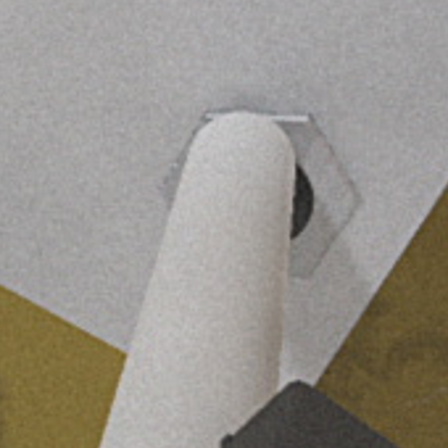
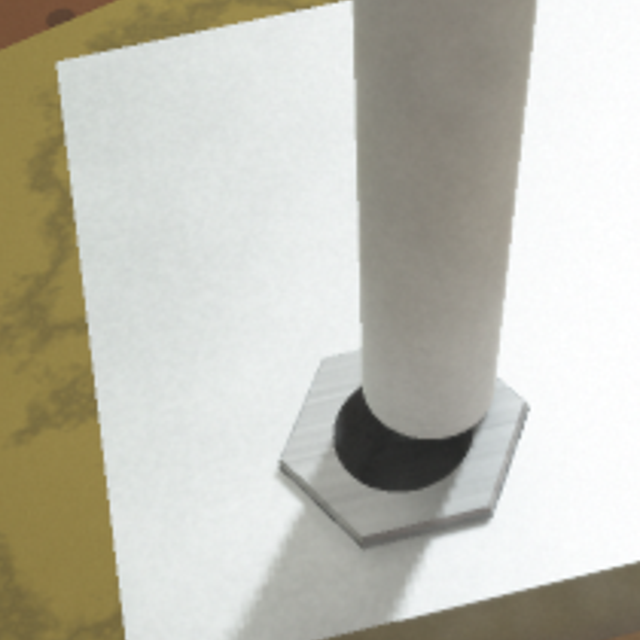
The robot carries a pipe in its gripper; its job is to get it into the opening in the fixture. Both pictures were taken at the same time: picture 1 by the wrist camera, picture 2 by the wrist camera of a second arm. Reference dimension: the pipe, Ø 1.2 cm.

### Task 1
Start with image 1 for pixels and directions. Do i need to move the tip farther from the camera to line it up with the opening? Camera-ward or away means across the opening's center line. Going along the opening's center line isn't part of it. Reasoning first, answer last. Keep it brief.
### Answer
Image 1: tip at (241, 163), opening at (258, 198)
Image 2: tip at (428, 382), opening at (403, 430)
Let g be the gap along the axis, d the offset away from image 1's camera, and s the offset to the right in image 1
s ≈ -3.0 mm
In image 1 it looks -3.0 mm out along the axis: 0.47 g + 0.88 d + 0.02 s = -3.0
In image 2 it looks 3.6 mm out along the axis: 0.53 g - 0.16 d - 0.83 s = 3.6
Solving: g = 0.9 mm, d = -3.8 mm
Final answer: Yes
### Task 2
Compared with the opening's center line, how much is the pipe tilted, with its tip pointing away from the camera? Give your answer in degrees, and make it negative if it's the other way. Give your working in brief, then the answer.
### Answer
If it were straight, the pipe would be seen about 27° from end-on
It's seen about 20° from end-on
Its back end leans 27 - 20 = 7° closer to the camera, so its tip points farther from the camera
Final answer: 7
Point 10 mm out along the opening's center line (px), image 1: (244, 241)
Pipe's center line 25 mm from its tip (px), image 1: (225, 253)
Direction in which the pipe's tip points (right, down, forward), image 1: [-0.01, -0.16, 0.99]
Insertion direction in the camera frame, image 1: [0.08, -0.27, 0.96]
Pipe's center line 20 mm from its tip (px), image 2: (434, 243)
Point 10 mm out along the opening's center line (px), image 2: (387, 368)
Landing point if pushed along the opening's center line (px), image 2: (430, 388)
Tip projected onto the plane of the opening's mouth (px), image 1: (243, 160)
